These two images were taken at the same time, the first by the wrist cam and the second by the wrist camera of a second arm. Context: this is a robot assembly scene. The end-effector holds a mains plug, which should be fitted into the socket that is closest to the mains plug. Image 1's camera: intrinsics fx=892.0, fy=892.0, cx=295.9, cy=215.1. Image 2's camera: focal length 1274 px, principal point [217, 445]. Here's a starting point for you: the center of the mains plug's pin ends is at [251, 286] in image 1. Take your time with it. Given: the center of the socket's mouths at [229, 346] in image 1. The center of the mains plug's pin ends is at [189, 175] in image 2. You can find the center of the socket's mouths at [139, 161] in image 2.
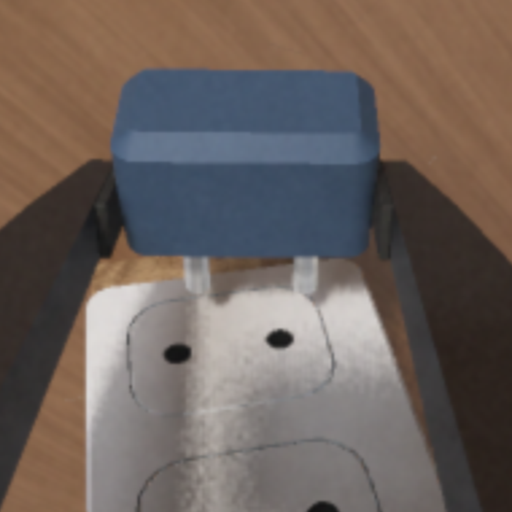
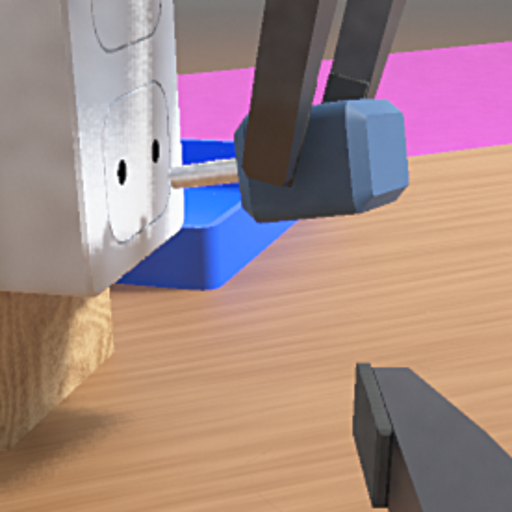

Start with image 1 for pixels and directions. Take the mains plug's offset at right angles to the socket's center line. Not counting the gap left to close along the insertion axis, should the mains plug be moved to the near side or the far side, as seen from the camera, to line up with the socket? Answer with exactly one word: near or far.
near

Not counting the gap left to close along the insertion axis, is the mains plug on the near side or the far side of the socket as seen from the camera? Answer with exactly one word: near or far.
far

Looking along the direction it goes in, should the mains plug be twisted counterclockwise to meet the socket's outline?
Yes.

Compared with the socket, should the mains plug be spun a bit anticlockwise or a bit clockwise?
anticlockwise

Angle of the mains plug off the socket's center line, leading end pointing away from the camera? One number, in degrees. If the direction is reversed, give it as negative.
8.4

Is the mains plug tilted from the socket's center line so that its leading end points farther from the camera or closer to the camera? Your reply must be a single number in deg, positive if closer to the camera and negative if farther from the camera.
-8.4

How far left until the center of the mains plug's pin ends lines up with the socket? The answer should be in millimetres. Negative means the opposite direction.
4.7

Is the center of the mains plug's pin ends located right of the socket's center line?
Yes
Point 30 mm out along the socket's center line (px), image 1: [219, 217]
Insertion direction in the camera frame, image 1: [0.01, 0.80, 0.61]
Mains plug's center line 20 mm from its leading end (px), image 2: [281, 164]
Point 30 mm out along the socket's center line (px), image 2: [276, 166]
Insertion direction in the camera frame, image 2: [-0.95, -0.10, 0.30]
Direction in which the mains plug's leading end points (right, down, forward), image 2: [-0.93, 0.03, 0.36]
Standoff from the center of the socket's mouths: 12.8 mm
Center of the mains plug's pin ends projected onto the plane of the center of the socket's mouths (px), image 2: [131, 173]
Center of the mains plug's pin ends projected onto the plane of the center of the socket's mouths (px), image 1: [254, 337]

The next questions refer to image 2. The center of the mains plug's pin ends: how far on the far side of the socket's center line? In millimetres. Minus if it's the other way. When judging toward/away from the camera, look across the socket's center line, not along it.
-4.4

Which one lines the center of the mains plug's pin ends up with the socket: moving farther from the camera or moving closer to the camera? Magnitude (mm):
4.4 mm farther
